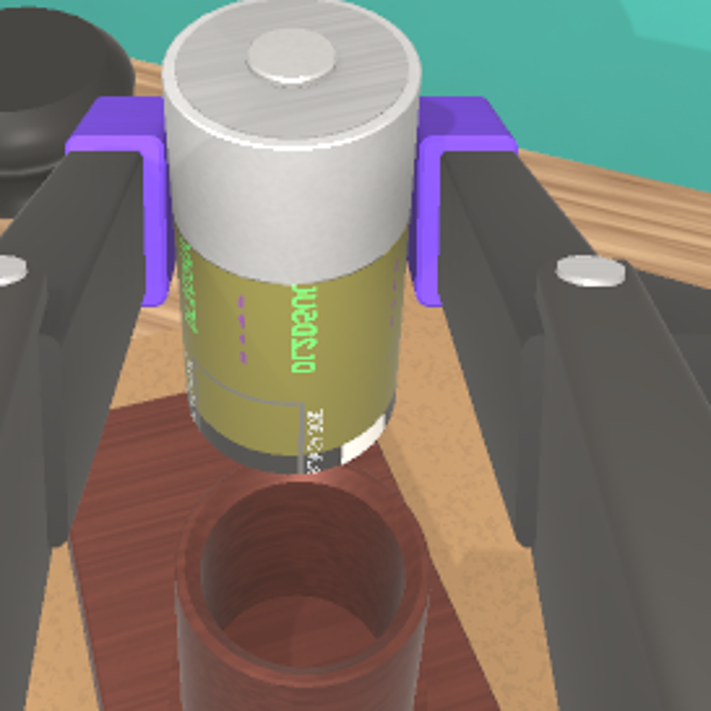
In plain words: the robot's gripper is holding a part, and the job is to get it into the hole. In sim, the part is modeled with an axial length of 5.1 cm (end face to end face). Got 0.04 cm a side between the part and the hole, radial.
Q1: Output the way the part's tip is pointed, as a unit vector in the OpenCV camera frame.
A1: [0.00, 0.80, 0.60]

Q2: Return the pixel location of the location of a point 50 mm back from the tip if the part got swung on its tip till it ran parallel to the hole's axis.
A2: (302, 53)

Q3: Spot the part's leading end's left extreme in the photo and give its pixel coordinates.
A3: (187, 383)

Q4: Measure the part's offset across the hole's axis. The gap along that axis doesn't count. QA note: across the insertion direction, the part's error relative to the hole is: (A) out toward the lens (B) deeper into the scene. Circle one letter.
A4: B

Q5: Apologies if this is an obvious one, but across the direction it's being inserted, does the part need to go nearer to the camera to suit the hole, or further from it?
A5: nearer

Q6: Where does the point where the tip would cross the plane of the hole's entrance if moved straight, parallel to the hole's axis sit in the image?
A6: (288, 502)

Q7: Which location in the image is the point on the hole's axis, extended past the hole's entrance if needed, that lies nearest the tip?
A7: (308, 443)

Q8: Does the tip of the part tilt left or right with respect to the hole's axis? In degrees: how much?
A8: right, 1 deg

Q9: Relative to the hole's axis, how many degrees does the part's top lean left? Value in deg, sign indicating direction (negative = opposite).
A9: 1

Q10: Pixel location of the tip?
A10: (291, 386)

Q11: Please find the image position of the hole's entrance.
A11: (303, 559)

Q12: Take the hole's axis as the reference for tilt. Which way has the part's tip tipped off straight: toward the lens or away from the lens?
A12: Away from the lens, by 2°.

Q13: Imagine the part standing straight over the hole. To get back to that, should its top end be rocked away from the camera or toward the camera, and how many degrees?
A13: Away from the camera, 2 degrees.

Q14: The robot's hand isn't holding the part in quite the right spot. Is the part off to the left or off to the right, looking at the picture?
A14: It's off to the left.

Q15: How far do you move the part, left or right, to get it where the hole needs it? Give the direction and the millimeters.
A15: 2.3 mm right
